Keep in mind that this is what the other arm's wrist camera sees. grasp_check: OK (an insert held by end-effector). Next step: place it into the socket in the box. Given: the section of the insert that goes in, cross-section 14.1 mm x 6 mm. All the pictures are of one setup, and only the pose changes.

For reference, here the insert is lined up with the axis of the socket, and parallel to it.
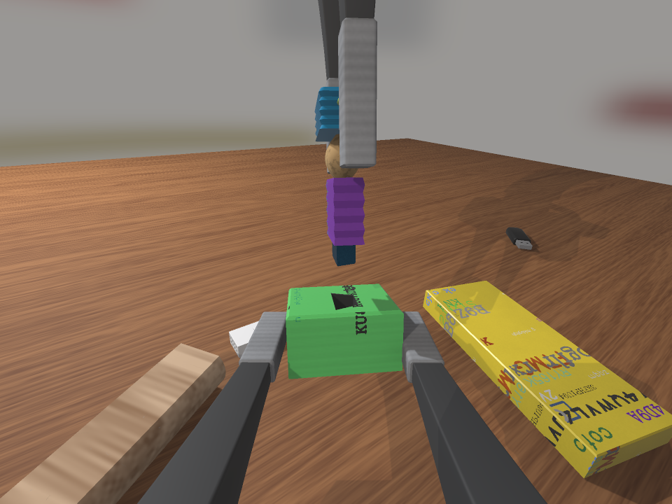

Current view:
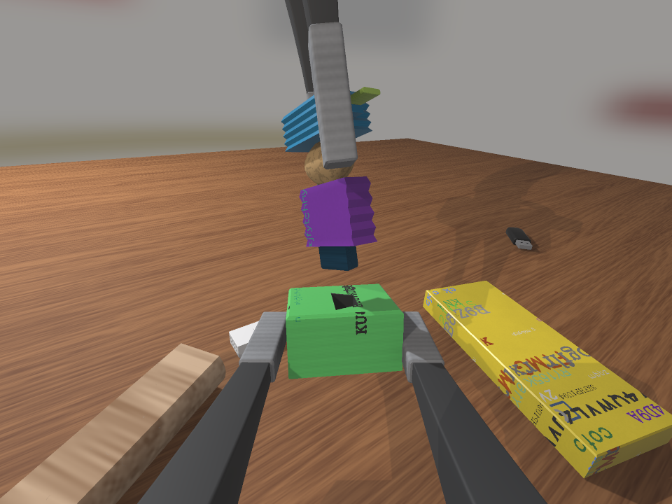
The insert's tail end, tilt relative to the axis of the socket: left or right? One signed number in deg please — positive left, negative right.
6
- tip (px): (342, 268)
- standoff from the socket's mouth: 11.9 mm

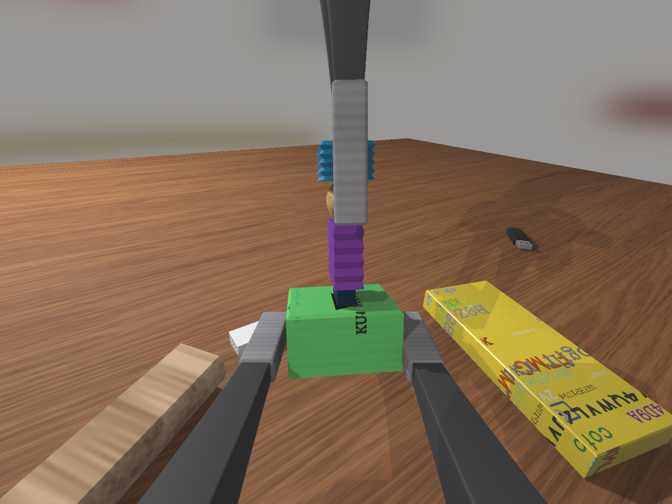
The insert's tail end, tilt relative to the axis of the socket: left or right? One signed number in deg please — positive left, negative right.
0
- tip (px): (344, 299)
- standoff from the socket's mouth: 0.1 mm
